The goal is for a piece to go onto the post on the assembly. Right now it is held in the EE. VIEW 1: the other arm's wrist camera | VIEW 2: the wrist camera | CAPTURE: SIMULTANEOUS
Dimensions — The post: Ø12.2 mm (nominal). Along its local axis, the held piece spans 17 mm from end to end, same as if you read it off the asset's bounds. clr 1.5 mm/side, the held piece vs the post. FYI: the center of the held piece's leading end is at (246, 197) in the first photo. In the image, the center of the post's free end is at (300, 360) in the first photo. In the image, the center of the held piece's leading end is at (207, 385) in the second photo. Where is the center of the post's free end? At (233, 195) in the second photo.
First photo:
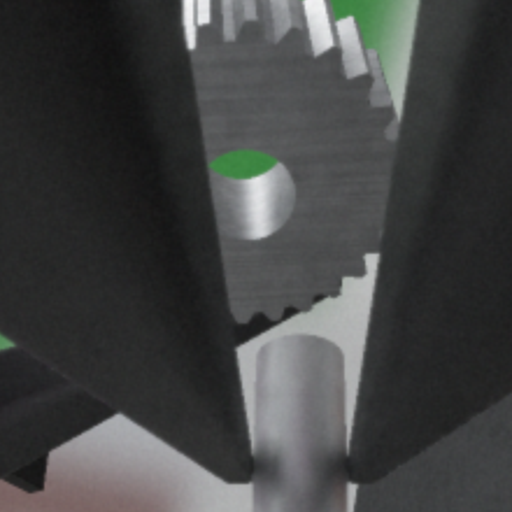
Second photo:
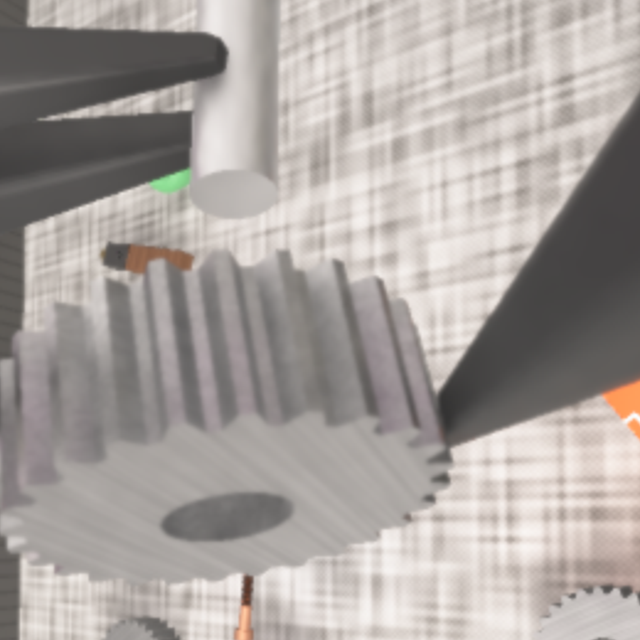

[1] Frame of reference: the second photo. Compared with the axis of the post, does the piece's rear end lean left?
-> No
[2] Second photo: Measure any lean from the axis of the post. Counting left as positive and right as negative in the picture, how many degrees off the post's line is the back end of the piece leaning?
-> -9.1°
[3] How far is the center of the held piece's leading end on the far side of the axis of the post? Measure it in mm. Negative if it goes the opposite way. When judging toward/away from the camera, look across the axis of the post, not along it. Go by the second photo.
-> -8
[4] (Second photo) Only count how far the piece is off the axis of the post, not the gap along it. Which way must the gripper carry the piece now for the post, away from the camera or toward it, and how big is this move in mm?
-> Away from the camera, 8 mm.
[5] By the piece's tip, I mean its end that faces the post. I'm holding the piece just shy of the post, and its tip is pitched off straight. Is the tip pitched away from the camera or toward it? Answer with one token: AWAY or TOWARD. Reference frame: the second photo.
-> AWAY
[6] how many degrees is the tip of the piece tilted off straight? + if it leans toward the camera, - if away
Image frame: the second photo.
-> -9.9°
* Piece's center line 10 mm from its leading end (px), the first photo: (243, 161)
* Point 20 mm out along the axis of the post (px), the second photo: (230, 330)
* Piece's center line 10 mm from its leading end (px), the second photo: (218, 459)
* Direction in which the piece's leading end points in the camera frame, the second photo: [-0.12, -0.92, 0.38]
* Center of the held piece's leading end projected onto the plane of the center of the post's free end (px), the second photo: (214, 160)
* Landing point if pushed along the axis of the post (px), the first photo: (240, 364)
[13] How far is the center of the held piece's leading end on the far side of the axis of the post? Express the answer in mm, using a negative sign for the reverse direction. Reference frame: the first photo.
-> 1
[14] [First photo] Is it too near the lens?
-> No
